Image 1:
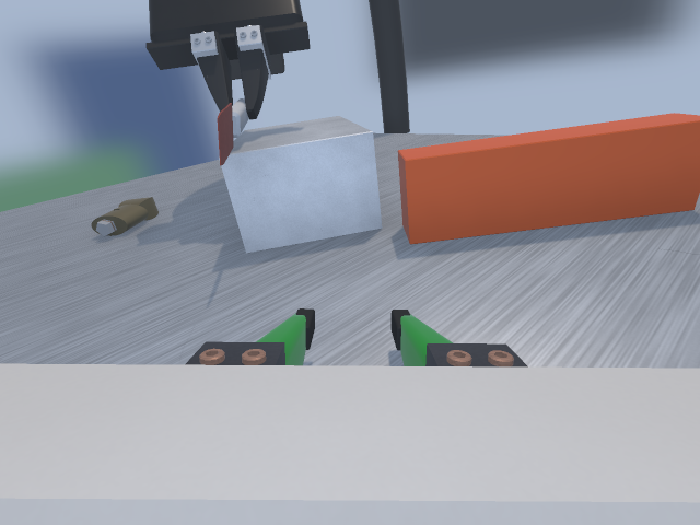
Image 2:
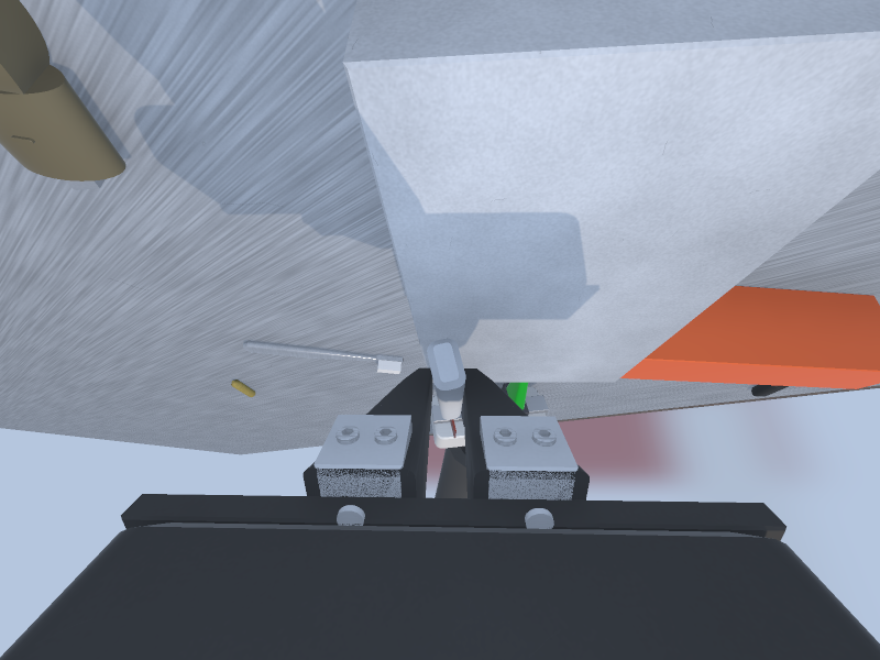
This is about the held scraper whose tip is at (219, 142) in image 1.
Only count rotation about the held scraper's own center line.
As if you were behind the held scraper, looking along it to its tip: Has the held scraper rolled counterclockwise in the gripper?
Yes
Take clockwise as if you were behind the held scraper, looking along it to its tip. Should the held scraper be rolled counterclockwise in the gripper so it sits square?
No
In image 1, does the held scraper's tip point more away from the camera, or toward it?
Toward
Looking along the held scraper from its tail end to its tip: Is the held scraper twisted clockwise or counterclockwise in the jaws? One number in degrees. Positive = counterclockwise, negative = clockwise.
14
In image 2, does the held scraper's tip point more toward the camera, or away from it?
Away
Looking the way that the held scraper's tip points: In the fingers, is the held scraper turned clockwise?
No
